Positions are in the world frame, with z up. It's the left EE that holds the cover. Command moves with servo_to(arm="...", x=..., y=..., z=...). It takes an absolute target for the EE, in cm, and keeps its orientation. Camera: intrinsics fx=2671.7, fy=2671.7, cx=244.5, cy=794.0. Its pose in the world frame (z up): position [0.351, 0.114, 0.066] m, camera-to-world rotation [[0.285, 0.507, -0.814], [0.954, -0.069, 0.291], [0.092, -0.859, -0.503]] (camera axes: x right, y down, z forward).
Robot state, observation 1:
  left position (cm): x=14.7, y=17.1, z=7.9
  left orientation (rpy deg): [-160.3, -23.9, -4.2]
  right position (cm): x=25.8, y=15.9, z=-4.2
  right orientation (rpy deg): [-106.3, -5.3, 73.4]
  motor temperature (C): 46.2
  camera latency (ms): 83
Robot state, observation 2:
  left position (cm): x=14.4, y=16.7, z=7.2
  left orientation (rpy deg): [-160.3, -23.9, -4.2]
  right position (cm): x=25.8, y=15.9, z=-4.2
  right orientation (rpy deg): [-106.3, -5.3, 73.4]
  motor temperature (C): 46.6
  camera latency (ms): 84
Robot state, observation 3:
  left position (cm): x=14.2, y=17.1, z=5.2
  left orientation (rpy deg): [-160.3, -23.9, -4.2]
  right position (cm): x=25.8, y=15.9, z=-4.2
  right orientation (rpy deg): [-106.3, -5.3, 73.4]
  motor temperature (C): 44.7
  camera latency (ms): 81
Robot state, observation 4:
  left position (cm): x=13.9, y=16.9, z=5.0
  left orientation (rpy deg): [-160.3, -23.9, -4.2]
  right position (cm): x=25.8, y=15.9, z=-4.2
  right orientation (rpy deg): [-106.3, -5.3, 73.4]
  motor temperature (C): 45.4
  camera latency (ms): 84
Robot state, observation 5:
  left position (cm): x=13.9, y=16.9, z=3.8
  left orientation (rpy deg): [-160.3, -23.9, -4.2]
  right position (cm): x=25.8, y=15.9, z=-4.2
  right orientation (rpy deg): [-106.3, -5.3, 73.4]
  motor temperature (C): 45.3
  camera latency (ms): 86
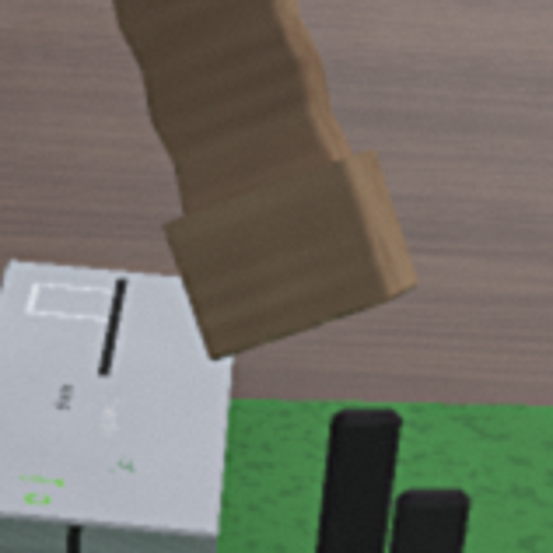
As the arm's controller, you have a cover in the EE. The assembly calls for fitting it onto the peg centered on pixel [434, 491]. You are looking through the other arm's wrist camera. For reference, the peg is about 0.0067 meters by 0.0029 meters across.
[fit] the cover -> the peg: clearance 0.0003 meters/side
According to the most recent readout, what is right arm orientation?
[-106.3, -5.3, 73.4]

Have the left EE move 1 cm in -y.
servo_to(arm="left", x=13.9, y=15.9, z=3.8)
